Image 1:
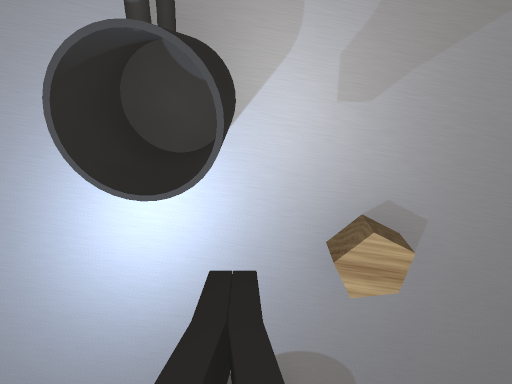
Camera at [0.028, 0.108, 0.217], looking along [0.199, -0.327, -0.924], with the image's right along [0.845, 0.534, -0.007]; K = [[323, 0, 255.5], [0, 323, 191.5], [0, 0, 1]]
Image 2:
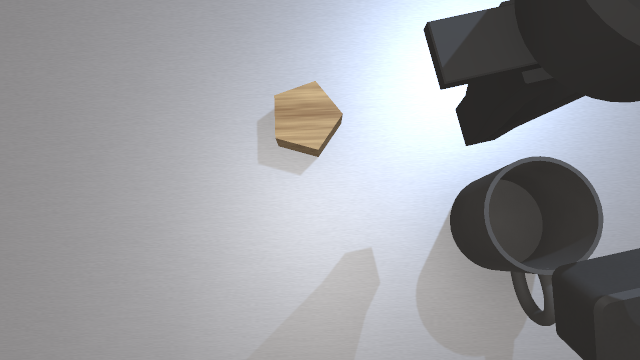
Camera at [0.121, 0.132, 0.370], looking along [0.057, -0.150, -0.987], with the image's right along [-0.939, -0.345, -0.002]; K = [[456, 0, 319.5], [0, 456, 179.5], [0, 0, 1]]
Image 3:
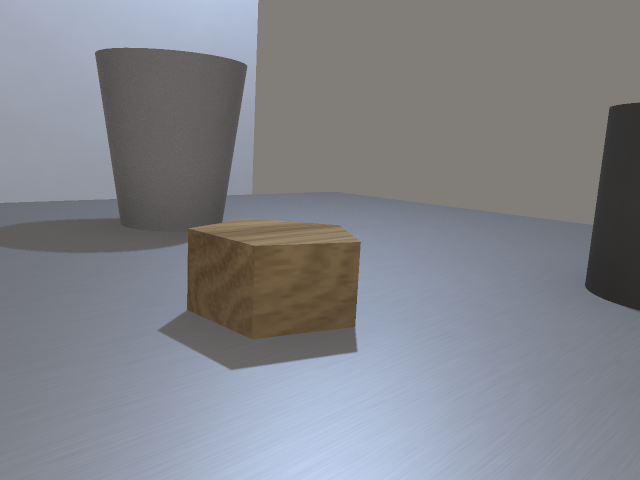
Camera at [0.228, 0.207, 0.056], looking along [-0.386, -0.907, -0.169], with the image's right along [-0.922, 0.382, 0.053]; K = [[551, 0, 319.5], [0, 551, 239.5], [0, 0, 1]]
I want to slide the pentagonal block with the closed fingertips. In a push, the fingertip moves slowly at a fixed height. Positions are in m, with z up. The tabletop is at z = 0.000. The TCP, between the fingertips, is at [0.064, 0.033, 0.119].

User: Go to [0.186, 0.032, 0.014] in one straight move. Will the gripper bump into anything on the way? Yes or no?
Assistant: Yes
